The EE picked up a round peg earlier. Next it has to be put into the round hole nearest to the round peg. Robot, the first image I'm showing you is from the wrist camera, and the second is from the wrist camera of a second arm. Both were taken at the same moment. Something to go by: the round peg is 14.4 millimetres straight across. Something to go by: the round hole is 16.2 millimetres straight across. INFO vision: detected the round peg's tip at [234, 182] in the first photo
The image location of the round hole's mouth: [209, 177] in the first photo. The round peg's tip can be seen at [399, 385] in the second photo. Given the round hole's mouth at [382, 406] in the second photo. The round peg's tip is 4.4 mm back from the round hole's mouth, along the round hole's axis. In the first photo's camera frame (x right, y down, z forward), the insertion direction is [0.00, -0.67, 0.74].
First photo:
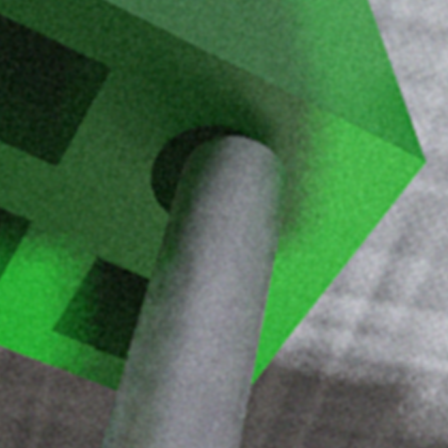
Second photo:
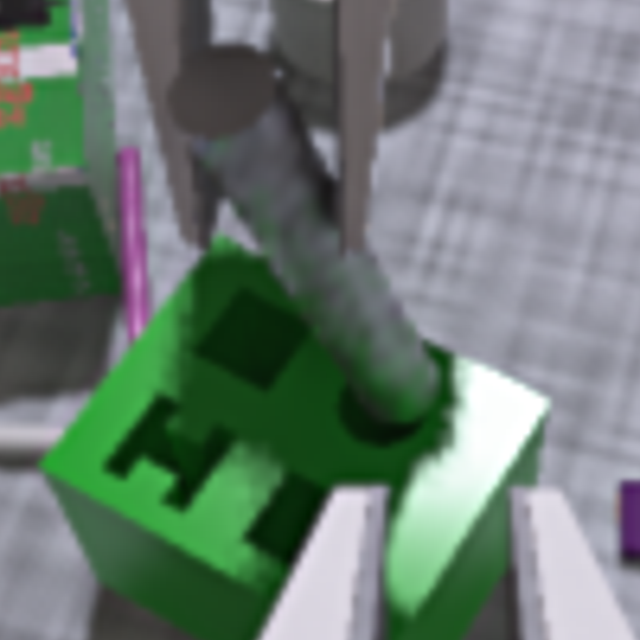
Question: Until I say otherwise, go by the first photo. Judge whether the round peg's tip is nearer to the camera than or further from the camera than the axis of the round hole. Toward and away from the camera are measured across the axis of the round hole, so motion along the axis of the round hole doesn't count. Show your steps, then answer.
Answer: The first photo: tip at [234, 182], round hole at [209, 177]
The second photo: tip at [399, 385], round hole at [382, 406]
Let g be the gap along the axis, d the offset away from the first photo's camera, and s the offset to the right in the first photo
s ≈ 3.3 mm
In the first photo it looks 1.0 mm out along the axis: 0.52 g + 0.85 d - 0.02 s = 1.0
In the second photo it looks 3.4 mm out along the axis: 0.46 g - 0.89 d + 0.02 s = 3.4
Solving: g = 4.4 mm, d = -1.5 mm
Answer: nearer

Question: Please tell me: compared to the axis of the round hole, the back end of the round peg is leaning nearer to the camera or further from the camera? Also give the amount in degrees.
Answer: further, 3°

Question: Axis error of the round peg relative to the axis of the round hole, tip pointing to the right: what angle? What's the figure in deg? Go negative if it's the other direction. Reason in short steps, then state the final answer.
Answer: Tip at [234, 182]
30 mm back along its center line: [197, 334]
If it were straight, that would be at [252, 320]
The difference has a component of 56.0 px to the left
At about 8.63 px/mm, that's 56.0 / 8.63 = 6.5 mm
Its back end leans asin(6.5 / 30) = 13° that way, so its tip points to the right
Answer: +13

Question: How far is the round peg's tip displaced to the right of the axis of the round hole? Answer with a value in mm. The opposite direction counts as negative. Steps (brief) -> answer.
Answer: Tip at [234, 182], round hole at [209, 177]
Gap along the axis ≈ 4.4 mm
Pushed straight in, it lands at [232, 165]
Its miss has a component of 24.6 px to the right
Scale that way ≈ 7.34 px/mm
Offset = 24.6 / 7.34 = 3.4 mm
Answer: +3.4

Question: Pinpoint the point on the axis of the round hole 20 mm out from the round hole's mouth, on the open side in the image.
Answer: [217, 261]

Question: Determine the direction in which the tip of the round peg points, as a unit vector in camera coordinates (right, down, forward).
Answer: [0.21, -0.72, 0.66]

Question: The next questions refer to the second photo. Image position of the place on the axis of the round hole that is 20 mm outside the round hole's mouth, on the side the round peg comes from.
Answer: [378, 351]

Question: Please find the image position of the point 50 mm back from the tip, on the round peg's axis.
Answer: [321, 256]

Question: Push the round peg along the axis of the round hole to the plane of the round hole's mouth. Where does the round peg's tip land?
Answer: [400, 397]
